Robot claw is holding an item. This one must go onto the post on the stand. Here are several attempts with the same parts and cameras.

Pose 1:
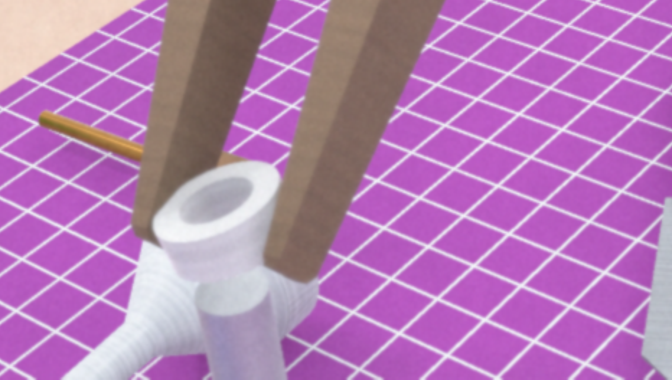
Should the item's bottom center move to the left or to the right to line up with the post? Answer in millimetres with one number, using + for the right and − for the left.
-2.0

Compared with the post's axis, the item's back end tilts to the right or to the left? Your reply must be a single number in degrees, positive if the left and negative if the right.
12

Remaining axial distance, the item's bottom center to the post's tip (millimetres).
7.2 mm

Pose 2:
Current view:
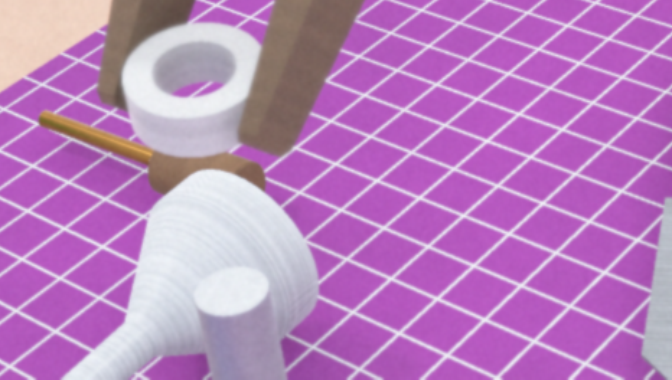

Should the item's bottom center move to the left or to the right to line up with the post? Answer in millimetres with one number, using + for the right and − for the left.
-1.1

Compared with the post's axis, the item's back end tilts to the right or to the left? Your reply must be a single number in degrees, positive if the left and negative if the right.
-1

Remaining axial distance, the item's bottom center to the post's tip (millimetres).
30.8 mm

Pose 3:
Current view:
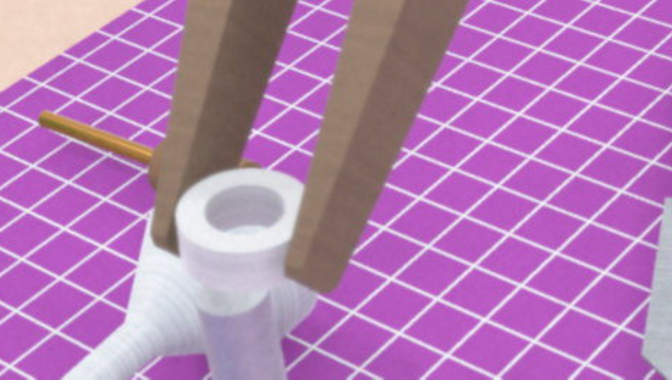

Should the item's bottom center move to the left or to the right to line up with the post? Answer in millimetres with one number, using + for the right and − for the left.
-3.5

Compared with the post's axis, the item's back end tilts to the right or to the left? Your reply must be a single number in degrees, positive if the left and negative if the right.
-5

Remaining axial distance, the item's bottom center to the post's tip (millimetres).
7.2 mm

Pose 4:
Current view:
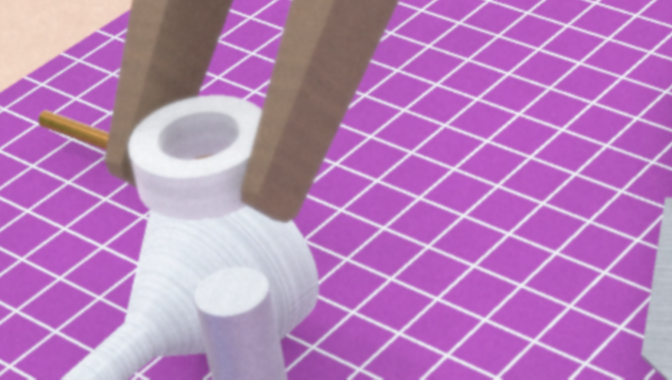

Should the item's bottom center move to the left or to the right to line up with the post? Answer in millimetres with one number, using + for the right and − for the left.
0.0

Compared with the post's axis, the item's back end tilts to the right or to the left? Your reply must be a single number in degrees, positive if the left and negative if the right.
0

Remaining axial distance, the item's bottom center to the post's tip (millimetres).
20.2 mm

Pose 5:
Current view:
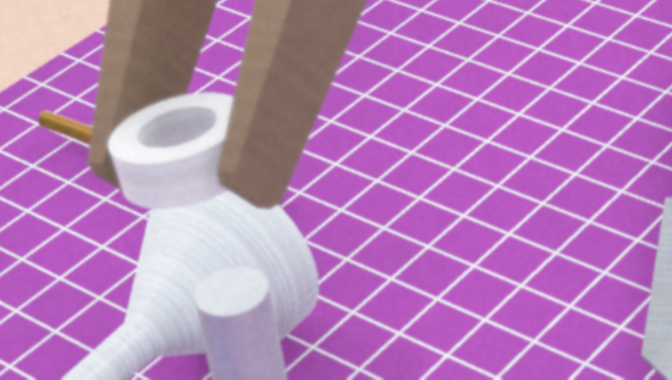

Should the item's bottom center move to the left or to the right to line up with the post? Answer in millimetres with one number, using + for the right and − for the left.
2.1

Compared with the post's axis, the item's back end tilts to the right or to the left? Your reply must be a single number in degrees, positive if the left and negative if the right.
4

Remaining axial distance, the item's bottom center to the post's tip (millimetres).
20.7 mm
